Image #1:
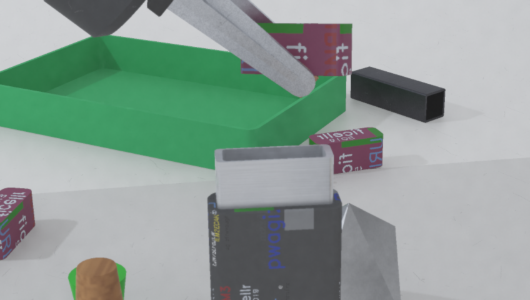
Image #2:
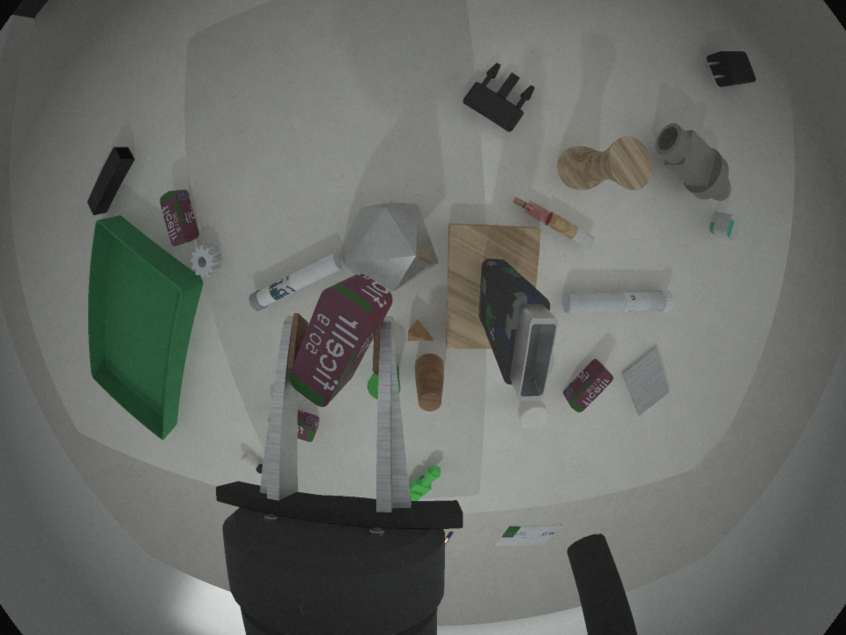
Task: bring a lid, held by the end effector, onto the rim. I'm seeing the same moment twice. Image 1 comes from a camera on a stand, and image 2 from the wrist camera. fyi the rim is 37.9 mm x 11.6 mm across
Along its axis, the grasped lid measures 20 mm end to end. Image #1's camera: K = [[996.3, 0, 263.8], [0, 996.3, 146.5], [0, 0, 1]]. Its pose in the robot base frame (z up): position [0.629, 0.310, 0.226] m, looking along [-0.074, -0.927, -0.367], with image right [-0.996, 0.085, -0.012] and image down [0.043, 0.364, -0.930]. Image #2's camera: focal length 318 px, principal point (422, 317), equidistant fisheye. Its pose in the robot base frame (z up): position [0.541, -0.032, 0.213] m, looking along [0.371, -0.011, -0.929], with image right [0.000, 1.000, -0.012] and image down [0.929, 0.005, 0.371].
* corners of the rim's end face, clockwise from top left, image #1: (214, 149), (329, 144), (334, 157), (215, 162)
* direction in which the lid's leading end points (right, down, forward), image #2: [0.26, -0.32, 0.91]

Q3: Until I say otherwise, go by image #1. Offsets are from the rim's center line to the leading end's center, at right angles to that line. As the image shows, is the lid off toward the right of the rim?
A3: Yes

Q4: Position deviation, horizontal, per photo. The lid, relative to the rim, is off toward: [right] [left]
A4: Right
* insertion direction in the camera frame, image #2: [0.01, -0.37, 0.93]
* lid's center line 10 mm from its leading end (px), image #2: (338, 341)

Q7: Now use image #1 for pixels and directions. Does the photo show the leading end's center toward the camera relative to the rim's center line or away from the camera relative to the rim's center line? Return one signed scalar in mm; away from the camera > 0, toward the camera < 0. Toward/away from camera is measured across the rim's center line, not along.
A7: 72.7

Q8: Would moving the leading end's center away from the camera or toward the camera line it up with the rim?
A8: toward

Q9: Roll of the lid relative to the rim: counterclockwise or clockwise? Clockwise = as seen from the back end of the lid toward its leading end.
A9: clockwise

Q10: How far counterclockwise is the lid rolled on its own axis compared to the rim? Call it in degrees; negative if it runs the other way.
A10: -29
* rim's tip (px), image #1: (273, 153)
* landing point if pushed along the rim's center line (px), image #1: (295, 83)
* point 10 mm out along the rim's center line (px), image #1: (273, 124)
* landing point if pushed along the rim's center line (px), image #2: (354, 326)
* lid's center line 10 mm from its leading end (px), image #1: (295, 48)
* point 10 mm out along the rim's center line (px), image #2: (545, 375)
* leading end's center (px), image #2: (351, 330)

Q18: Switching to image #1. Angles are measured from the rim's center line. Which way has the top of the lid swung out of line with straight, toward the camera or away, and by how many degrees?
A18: Away from the camera, 14°

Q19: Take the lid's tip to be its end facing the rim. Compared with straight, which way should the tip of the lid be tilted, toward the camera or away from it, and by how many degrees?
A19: Away from the camera, 14°
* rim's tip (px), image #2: (538, 362)

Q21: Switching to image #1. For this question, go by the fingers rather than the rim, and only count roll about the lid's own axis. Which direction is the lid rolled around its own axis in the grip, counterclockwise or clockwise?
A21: clockwise
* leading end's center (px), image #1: (295, 74)
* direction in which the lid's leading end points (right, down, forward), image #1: [0.00, 0.99, 0.13]

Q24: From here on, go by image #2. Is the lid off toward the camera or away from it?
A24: toward

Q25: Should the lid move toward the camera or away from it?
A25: away
